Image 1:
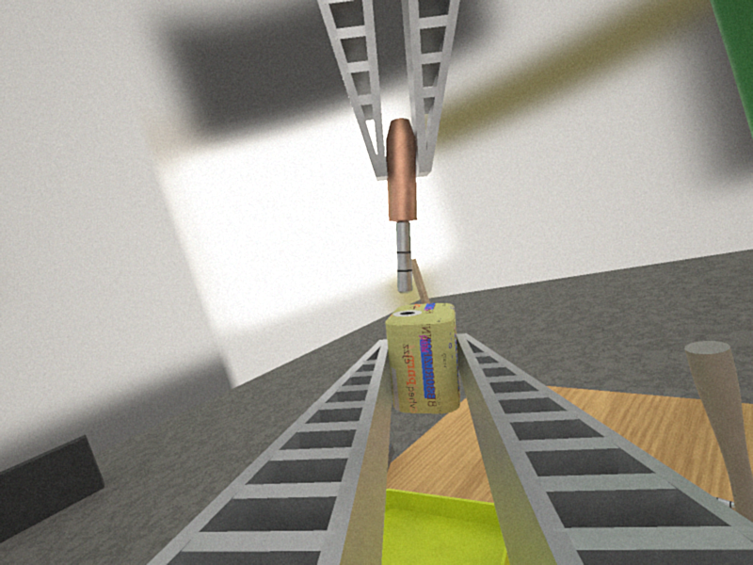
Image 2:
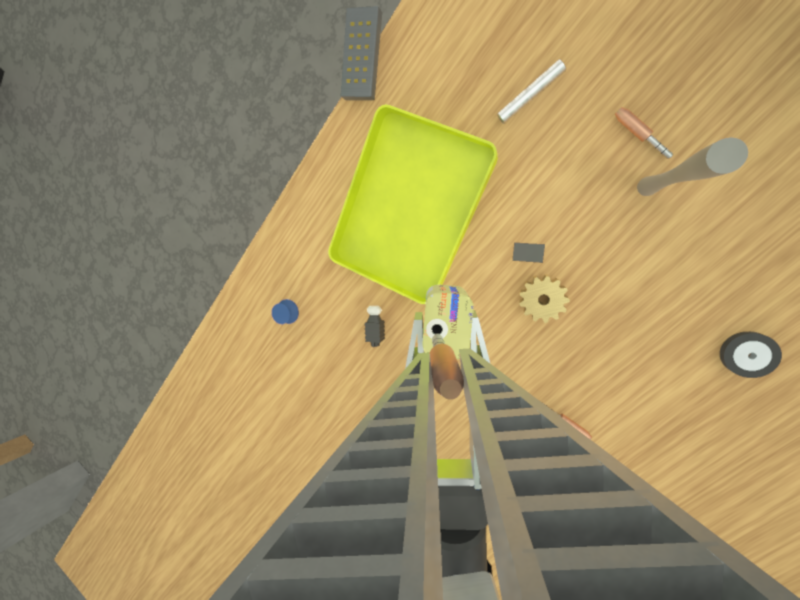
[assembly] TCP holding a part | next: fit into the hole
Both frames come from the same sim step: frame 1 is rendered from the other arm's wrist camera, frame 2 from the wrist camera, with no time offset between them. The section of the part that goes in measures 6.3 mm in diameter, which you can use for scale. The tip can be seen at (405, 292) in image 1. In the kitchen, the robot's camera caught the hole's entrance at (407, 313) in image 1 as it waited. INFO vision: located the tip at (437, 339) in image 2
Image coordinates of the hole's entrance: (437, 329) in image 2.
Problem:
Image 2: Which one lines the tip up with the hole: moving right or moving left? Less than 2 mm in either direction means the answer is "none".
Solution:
none

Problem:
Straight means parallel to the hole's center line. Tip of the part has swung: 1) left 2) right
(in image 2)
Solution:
1

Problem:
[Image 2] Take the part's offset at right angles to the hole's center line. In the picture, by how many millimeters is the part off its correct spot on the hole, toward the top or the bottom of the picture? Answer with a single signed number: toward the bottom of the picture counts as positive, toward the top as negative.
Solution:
+3.1 mm

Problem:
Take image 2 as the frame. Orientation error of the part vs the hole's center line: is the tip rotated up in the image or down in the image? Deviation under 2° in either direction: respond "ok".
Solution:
ok

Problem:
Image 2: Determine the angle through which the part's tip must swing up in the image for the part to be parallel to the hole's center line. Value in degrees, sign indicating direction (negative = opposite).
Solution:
1
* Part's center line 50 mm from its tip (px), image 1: (401, 171)
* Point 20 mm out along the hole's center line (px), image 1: (403, 267)
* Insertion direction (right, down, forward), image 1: [0.09, 0.99, 0.11]
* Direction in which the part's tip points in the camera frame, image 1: [0.04, 0.99, 0.11]
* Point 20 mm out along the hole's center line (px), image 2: (437, 338)
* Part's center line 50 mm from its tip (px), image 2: (445, 370)
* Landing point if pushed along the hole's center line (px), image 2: (437, 334)
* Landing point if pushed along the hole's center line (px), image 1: (407, 314)
